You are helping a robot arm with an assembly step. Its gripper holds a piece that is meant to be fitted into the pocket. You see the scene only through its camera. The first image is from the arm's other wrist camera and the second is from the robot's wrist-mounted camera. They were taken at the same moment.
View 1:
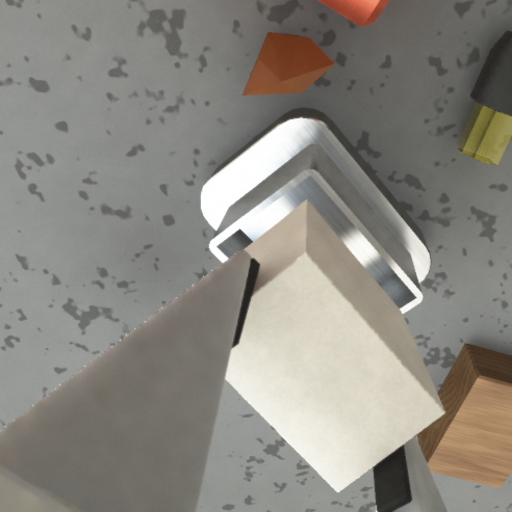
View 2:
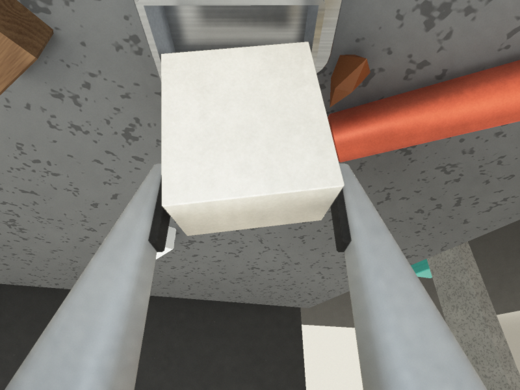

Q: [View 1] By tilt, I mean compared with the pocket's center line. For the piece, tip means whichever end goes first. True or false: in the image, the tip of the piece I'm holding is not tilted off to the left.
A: False
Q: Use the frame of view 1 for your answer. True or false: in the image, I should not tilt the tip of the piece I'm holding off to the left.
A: True
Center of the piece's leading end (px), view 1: (318, 286)
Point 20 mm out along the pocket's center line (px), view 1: (316, 319)
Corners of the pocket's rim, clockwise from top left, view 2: (143, 5), (318, 5), (303, 101), (173, 101)
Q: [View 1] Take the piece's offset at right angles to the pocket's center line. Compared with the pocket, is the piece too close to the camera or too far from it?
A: Too close
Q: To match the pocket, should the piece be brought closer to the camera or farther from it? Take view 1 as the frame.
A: Farther
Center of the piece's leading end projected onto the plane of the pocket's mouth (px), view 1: (319, 268)
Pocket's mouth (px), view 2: (235, 60)
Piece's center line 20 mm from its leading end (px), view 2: (245, 139)
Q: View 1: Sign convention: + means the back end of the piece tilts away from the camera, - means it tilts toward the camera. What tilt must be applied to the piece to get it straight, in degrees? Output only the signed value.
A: +12
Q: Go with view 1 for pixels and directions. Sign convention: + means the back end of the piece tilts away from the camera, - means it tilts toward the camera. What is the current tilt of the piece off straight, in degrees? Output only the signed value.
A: -12
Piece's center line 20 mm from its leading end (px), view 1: (320, 322)
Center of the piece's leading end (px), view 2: (238, 80)
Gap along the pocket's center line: 8.4 mm
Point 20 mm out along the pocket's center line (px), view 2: (232, 106)
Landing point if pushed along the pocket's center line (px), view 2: (239, 62)
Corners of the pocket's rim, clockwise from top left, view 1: (215, 246), (310, 174), (417, 297), (326, 355)
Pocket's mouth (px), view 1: (319, 272)
